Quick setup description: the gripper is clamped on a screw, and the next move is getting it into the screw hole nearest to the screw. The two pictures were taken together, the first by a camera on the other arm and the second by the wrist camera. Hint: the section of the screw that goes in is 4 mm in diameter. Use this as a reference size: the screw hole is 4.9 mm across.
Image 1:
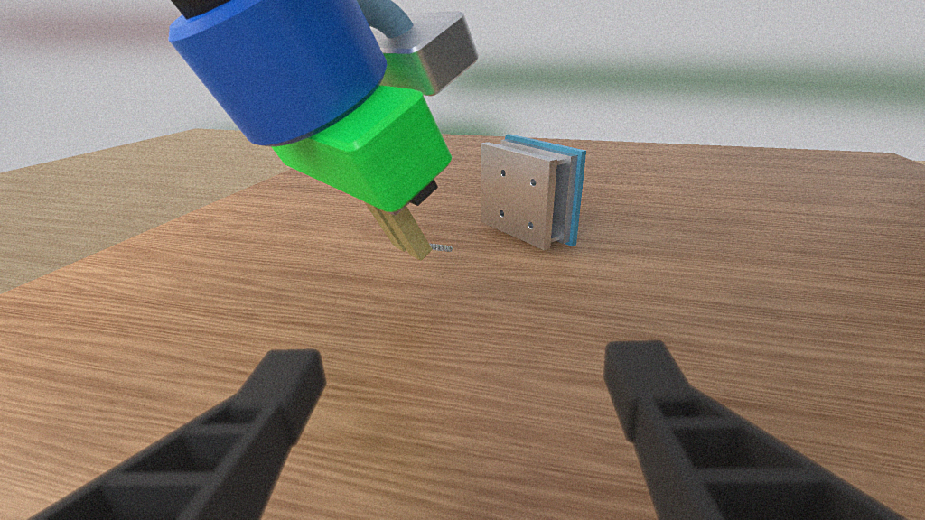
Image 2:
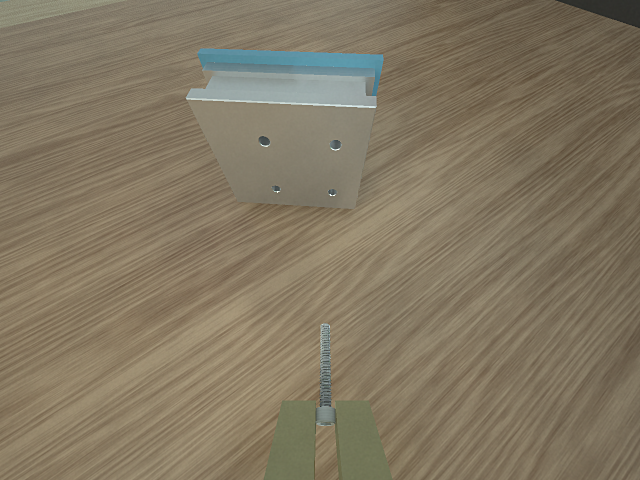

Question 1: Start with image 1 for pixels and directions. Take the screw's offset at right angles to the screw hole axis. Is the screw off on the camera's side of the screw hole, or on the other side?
the camera's side
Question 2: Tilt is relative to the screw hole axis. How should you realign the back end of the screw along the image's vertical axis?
Tilt it down
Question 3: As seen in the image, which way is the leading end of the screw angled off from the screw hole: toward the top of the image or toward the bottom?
bottom
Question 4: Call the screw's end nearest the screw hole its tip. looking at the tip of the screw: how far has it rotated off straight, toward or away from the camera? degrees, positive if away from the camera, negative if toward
+14°
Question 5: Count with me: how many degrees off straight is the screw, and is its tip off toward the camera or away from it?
14 degrees, away from the camera.
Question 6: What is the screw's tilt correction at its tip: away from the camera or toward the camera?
The tip needs 14° toward the camera.
